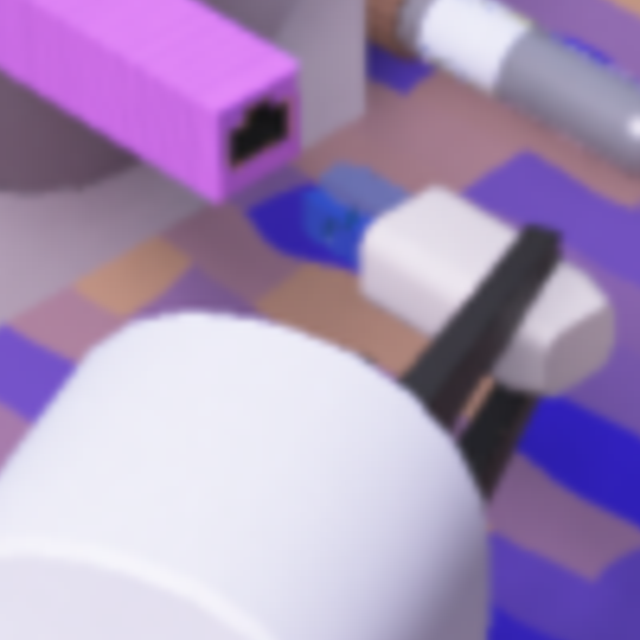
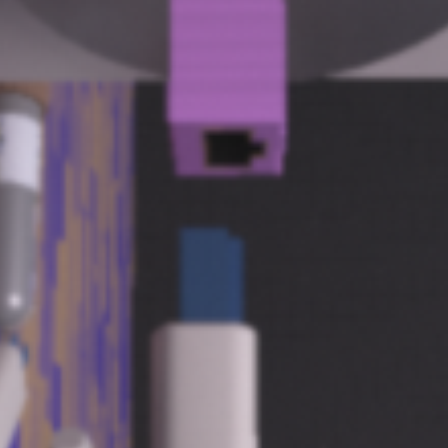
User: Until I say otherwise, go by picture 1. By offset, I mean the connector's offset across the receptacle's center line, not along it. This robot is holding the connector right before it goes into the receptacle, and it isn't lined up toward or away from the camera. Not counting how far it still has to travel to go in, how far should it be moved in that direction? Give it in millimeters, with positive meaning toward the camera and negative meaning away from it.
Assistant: +2.5 mm

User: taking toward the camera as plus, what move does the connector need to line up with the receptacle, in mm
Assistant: +2.5 mm

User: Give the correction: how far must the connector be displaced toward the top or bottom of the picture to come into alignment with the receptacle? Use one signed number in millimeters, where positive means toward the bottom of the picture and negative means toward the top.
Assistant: -2.5 mm
